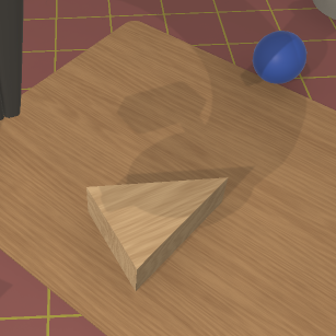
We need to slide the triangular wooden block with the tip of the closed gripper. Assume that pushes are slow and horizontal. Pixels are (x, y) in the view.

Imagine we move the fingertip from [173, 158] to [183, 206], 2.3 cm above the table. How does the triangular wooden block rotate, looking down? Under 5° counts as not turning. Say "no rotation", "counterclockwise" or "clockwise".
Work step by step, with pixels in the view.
In the view, it goes mostly down.
The center of mass is at [150, 221]. Projected to the push's height, it's at [150, 213].
The push's line passes right of the center of mass.
Pushing down, right of the center of mass, turns it clockwise.
Answer: clockwise
